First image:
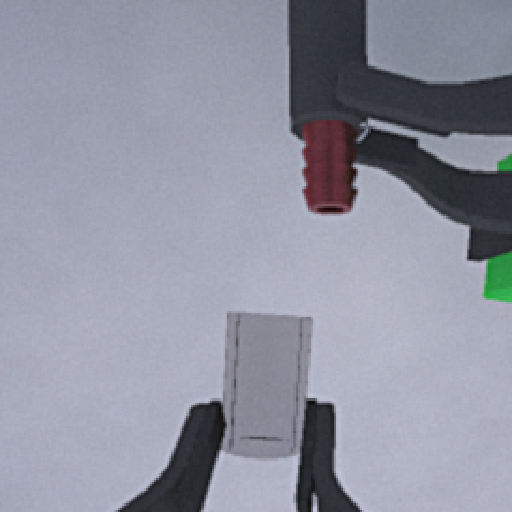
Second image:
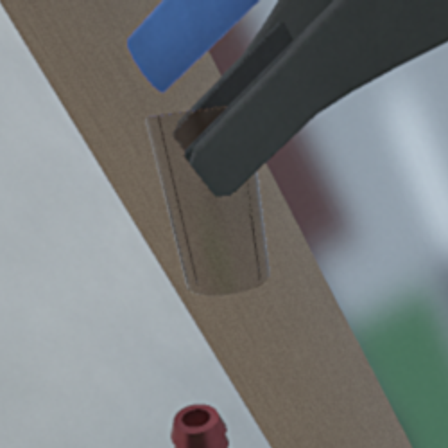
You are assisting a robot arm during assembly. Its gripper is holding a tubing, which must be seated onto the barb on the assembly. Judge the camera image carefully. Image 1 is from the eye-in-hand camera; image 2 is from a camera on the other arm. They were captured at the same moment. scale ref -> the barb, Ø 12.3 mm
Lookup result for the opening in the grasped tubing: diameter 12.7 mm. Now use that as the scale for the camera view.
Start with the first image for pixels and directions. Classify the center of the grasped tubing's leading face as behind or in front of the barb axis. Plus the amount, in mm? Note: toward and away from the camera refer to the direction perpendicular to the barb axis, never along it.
10.2 mm in front

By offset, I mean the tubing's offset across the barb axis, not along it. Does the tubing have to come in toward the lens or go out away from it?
out

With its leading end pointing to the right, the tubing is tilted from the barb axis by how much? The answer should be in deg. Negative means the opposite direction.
+4.7

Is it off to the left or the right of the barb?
left

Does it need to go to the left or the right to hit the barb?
right

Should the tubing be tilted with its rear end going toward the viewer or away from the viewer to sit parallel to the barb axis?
Toward
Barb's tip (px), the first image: (330, 209)
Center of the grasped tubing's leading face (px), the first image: (270, 314)
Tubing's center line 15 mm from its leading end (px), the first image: (266, 389)
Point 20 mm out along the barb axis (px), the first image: (331, 301)
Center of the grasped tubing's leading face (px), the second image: (228, 280)
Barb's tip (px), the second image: (196, 417)
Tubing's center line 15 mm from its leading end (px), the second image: (212, 194)
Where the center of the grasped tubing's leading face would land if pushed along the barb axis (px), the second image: (239, 378)
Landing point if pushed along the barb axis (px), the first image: (268, 194)

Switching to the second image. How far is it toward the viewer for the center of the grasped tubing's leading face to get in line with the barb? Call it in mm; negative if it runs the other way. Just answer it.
+12.3

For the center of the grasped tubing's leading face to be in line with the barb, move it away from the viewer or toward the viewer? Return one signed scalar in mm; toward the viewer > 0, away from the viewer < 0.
+12.3
